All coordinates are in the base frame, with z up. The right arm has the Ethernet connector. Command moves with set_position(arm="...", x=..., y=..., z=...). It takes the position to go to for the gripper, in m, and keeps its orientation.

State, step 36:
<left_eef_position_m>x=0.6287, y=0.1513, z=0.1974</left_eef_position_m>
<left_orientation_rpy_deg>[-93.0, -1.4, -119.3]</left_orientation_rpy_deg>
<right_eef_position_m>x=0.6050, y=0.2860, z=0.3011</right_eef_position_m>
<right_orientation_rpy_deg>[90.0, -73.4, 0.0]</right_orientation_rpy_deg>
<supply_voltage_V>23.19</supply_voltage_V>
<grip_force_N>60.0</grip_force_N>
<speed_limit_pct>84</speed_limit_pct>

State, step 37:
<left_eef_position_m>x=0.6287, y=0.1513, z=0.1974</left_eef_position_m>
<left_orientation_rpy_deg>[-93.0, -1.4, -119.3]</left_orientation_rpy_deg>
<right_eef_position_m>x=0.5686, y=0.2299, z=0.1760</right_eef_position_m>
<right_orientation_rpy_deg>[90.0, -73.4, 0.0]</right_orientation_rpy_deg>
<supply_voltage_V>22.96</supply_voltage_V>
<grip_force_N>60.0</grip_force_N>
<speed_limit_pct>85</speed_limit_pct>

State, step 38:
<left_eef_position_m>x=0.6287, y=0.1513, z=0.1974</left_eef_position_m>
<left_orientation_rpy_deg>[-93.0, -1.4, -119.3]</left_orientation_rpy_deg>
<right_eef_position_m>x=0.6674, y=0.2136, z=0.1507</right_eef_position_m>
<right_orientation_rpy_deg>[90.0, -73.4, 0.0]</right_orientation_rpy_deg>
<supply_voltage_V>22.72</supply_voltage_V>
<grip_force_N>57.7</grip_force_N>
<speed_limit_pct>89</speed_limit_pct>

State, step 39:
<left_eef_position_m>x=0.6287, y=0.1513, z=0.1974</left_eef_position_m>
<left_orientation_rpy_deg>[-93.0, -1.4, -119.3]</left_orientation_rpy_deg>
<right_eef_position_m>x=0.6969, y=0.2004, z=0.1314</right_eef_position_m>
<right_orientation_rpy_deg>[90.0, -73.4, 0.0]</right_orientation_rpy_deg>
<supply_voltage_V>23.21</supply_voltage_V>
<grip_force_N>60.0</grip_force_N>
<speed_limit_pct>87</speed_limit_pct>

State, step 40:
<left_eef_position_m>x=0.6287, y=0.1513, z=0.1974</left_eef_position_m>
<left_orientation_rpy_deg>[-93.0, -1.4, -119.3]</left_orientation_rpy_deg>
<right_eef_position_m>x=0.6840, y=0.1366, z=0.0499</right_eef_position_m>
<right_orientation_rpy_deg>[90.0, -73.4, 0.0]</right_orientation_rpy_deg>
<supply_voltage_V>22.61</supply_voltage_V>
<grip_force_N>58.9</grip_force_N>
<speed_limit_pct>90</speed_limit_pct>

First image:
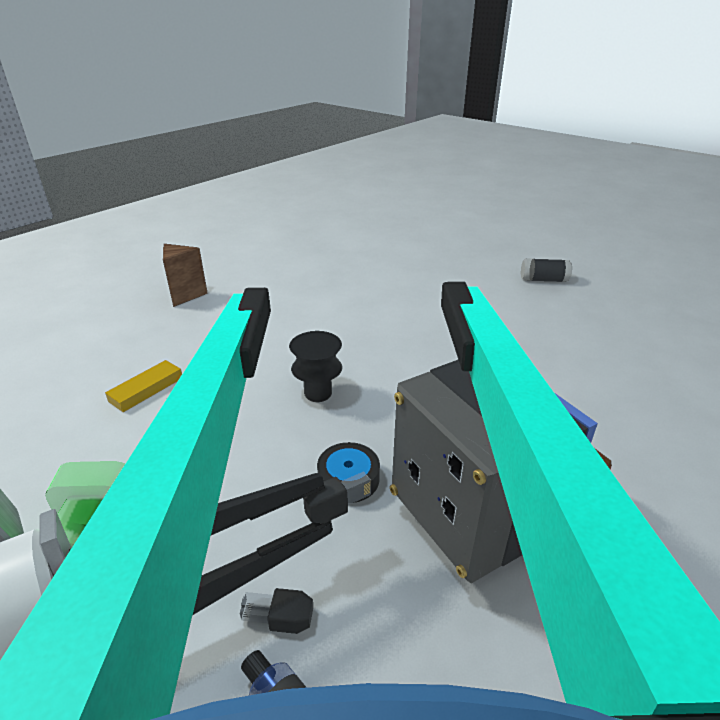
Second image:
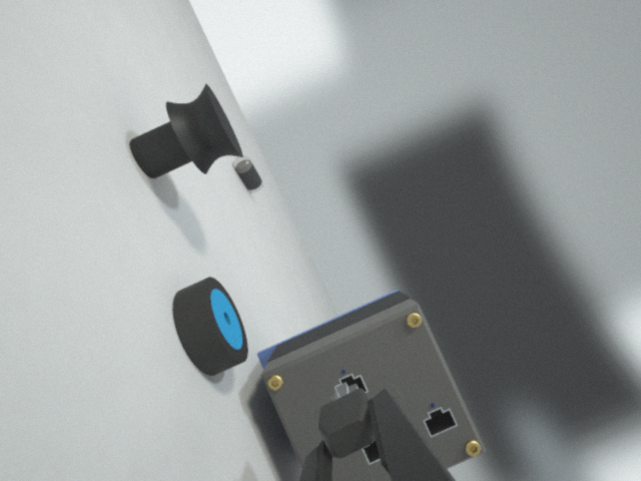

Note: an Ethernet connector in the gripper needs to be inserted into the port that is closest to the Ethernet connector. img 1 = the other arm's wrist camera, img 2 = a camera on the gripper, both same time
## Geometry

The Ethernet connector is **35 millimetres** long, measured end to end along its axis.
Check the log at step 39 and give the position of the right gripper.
x=0.6969, y=0.2004, z=0.1314
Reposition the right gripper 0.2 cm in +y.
set_position(arm="right", x=0.6840, y=0.1386, z=0.0499)
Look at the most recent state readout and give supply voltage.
22.61 V
